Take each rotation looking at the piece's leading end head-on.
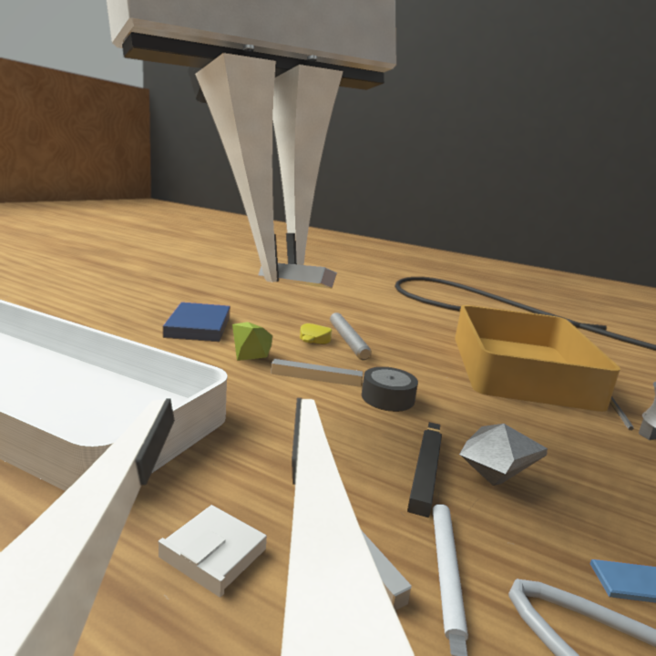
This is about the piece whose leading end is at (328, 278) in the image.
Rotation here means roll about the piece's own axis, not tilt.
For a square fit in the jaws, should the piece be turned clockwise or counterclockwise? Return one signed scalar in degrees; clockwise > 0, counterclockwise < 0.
-25
